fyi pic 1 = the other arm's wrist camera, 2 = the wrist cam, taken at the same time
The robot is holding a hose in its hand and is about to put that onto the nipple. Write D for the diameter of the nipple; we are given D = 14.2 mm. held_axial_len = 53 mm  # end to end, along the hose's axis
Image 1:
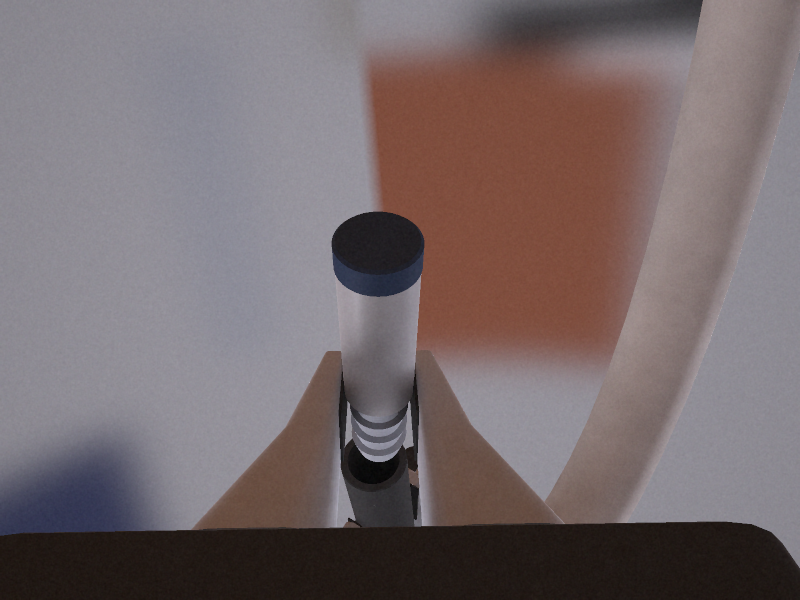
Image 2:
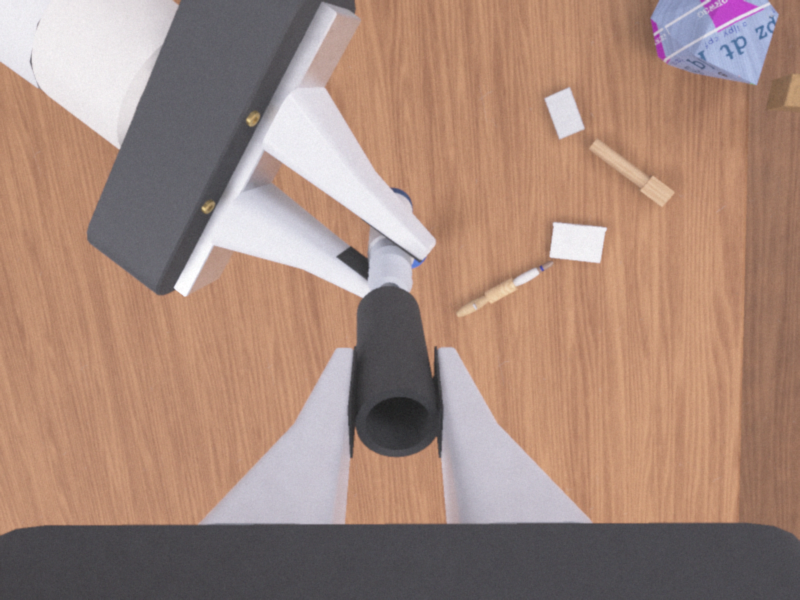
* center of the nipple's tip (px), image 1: (379, 443)
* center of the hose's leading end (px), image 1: (373, 459)
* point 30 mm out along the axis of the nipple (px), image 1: (379, 492)
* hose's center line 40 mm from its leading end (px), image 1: (384, 515)
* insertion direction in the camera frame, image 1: [0.02, -0.67, -0.74]
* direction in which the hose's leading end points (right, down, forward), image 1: [-0.06, -0.65, -0.75]
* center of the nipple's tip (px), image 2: (389, 292)
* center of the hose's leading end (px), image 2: (388, 314)
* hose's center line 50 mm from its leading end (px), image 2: (397, 417)
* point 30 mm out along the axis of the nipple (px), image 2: (388, 346)
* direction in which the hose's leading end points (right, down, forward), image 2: [-0.06, -0.45, 0.89]
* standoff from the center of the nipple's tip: 10 mm
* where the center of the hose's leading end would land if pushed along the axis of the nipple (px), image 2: (388, 297)
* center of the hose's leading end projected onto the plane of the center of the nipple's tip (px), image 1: (373, 441)

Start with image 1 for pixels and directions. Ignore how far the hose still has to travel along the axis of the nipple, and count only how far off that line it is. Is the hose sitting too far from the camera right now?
Yes

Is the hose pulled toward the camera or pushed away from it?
pushed

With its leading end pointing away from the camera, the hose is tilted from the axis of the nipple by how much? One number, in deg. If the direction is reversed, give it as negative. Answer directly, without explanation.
-1

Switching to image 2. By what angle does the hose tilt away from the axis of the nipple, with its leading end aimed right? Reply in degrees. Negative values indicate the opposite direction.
-3

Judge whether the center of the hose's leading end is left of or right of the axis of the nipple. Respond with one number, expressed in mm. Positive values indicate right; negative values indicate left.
0
